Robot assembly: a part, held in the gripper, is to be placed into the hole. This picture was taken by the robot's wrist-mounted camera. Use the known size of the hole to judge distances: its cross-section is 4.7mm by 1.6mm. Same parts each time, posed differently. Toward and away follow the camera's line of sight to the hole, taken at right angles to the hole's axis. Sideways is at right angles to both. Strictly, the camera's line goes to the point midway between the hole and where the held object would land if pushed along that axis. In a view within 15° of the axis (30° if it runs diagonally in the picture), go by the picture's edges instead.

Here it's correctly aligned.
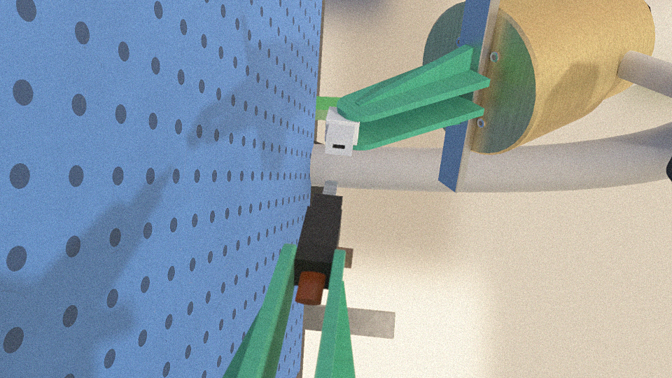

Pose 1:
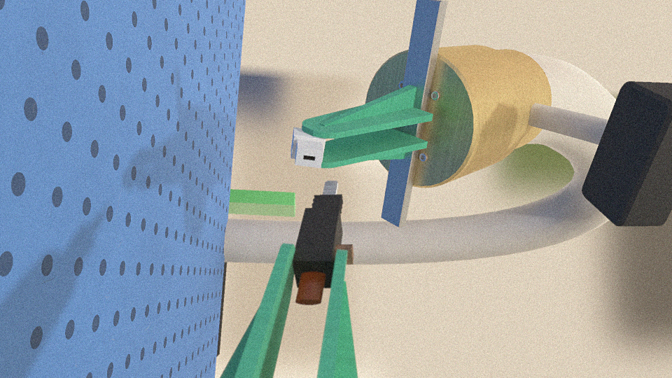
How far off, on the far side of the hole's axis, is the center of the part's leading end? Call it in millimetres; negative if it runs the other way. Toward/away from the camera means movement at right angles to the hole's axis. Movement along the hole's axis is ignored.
0
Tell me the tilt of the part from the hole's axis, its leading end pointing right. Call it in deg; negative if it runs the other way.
12
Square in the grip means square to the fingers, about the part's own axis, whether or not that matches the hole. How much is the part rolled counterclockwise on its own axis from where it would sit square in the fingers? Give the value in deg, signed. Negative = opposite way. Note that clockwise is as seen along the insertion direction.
9
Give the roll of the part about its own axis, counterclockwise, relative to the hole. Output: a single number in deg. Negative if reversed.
15
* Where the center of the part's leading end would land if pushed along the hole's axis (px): [326, 154]

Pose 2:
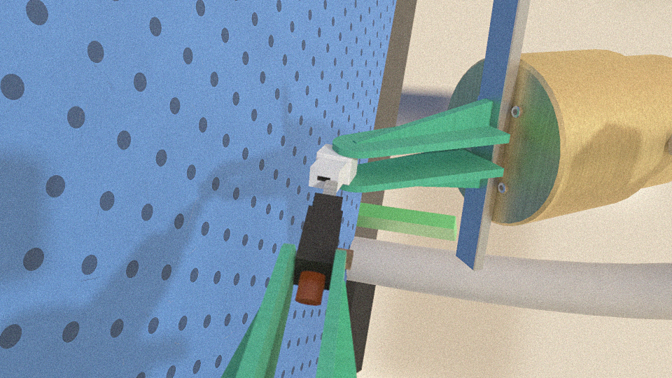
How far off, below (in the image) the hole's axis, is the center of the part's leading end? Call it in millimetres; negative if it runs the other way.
0
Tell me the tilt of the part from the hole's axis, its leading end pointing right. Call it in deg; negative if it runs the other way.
-9
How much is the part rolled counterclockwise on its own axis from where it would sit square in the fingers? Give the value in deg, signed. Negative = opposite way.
-3
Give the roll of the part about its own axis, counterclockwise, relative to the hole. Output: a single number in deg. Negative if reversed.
-4
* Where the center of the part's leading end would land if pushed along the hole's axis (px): [332, 181]

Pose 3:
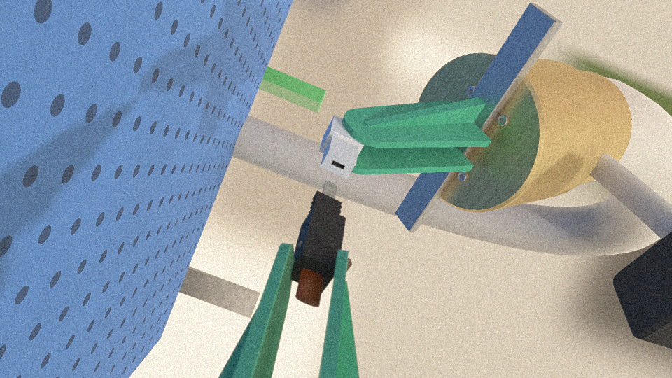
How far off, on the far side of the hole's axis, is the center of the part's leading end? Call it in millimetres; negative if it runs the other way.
5
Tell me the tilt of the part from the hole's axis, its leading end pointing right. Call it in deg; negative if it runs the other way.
0
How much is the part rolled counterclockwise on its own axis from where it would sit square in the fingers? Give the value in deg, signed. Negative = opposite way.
-23
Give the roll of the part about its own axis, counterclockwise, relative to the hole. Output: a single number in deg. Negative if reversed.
-2
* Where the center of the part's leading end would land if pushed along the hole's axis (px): [332, 176]

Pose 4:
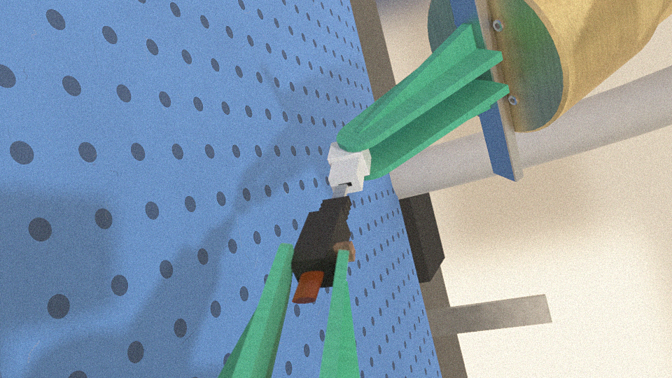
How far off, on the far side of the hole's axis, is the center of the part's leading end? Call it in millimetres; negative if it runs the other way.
-2
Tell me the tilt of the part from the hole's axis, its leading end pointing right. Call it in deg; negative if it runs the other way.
5
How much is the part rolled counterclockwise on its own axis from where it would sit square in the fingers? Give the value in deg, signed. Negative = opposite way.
22
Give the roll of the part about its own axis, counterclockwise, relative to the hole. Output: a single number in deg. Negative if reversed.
0
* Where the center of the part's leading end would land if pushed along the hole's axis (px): [343, 180]

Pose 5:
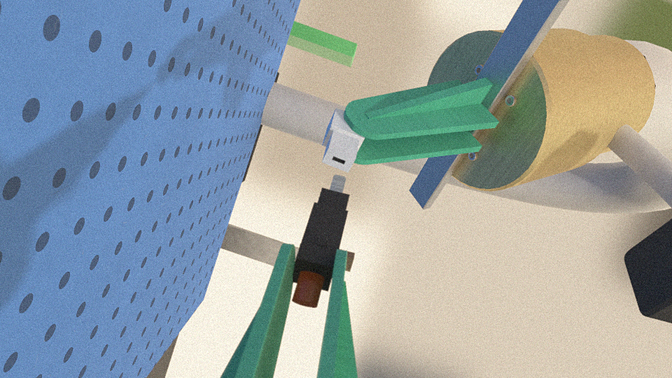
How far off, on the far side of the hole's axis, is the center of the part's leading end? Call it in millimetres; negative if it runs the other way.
-1
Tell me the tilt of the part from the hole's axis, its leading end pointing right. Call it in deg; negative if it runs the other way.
2
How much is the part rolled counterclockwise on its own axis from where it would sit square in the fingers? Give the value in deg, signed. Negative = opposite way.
-7
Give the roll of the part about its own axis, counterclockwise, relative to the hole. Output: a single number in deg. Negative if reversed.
11
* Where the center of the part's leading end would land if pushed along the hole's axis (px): [344, 158]

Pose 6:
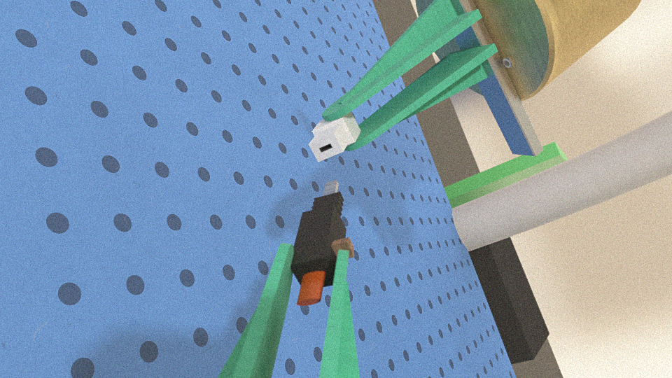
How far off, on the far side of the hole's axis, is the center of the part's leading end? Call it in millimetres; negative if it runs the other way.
6
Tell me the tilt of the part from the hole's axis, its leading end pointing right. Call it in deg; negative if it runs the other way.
-10
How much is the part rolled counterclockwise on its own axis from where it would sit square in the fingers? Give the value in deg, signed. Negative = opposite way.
25
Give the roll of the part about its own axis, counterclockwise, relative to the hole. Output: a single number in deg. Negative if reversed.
-8
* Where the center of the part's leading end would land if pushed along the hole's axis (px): [337, 172]

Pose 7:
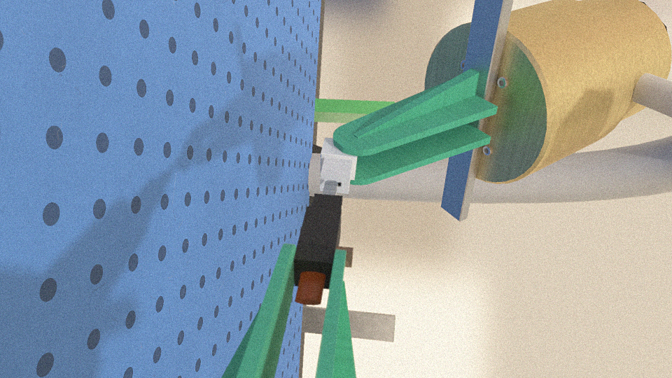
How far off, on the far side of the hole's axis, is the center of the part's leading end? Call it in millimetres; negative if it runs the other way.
-4
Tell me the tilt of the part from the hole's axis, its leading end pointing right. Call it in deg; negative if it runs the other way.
0
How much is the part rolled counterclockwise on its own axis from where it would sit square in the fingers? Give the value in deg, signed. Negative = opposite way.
2
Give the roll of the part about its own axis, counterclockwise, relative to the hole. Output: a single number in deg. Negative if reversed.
2
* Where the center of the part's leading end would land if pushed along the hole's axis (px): [333, 174]
